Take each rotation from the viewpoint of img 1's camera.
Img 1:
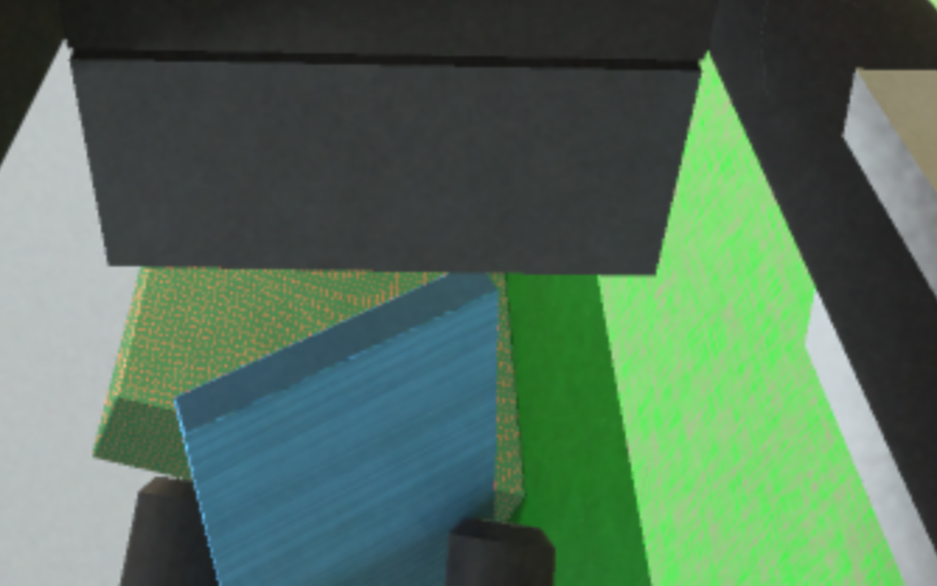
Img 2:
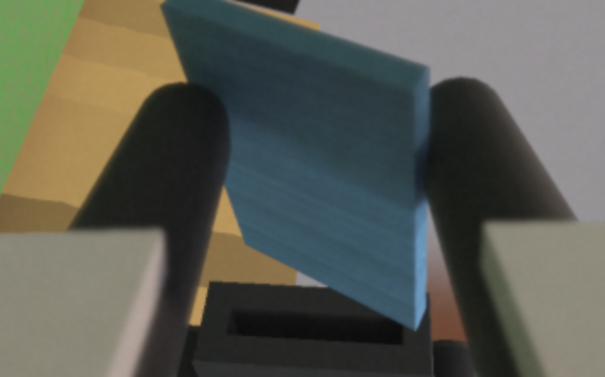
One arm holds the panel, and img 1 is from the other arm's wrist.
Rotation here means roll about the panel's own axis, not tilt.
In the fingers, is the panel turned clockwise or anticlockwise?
Anticlockwise
